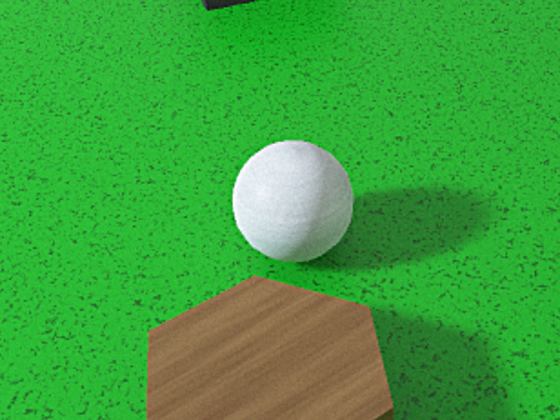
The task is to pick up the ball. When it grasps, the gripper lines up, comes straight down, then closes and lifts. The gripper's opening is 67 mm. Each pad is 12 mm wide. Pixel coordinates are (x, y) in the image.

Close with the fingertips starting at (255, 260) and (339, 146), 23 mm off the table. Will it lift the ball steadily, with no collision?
Yes.
